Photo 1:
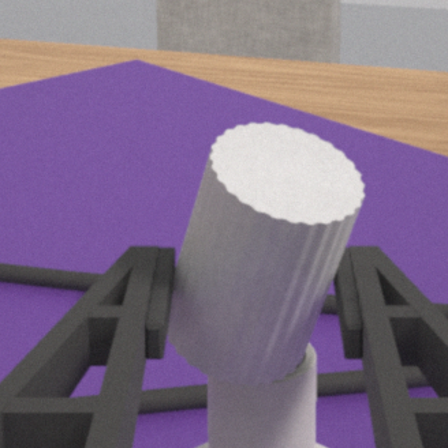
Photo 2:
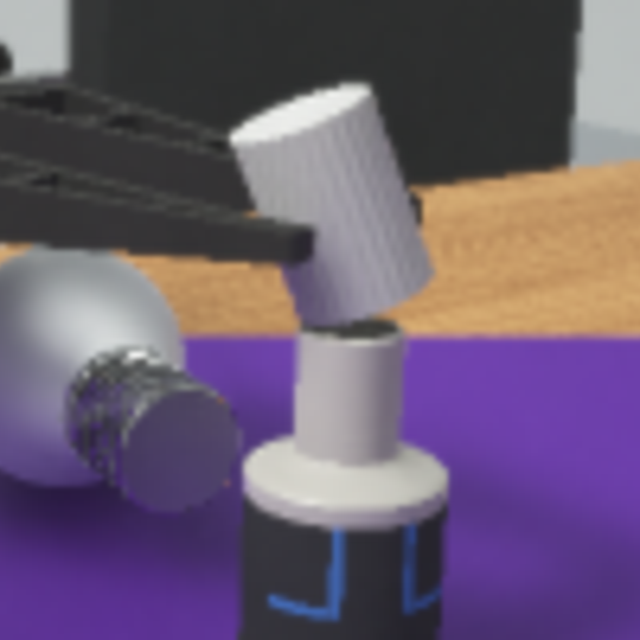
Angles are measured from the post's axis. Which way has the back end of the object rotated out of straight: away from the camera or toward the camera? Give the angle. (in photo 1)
Toward the camera, 17°
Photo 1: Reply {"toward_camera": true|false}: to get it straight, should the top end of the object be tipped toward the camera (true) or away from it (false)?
{"toward_camera": false}
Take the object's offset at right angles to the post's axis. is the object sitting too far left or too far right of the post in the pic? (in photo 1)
too far left
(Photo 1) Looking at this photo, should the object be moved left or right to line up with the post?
It should be moved right.
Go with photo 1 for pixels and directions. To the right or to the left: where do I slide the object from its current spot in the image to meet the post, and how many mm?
To the right, 4 mm
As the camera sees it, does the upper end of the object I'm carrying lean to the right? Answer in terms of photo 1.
Yes
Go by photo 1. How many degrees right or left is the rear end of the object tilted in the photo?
14° right.
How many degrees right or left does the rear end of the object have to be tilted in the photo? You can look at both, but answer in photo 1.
14° left.
